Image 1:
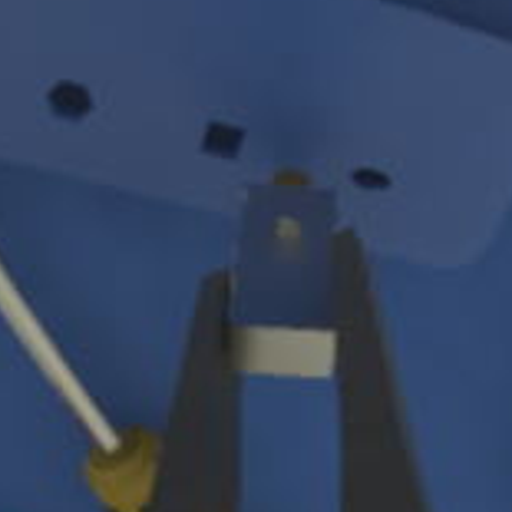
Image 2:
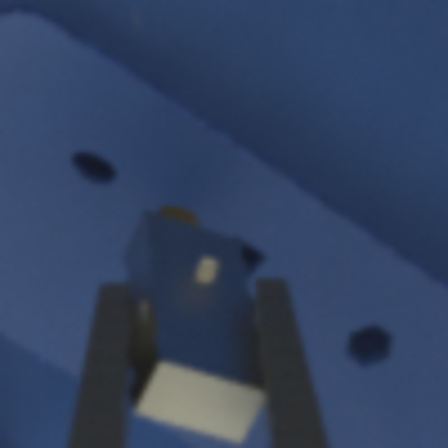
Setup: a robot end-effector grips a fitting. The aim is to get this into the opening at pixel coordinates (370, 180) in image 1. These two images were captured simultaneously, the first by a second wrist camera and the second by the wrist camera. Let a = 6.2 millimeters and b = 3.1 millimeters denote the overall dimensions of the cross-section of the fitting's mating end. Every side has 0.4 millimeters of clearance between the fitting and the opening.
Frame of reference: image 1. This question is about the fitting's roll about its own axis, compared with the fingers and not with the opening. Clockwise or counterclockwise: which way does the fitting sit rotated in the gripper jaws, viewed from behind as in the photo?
Clockwise
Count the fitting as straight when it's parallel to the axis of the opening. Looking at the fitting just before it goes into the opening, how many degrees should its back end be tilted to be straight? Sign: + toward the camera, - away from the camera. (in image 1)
-2°
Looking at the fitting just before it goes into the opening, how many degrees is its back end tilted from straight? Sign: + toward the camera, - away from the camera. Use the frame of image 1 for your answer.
+2°
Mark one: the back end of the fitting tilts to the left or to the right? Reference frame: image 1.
left
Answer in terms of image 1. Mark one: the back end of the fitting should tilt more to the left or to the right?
right
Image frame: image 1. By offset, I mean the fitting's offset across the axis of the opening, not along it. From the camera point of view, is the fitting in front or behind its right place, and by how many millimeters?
In front, 3.2 mm
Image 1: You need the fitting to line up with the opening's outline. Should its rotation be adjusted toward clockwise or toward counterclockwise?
It should be adjusted toward clockwise.
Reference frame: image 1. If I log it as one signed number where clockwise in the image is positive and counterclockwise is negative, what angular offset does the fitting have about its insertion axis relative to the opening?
-14°
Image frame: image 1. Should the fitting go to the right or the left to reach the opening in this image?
The right
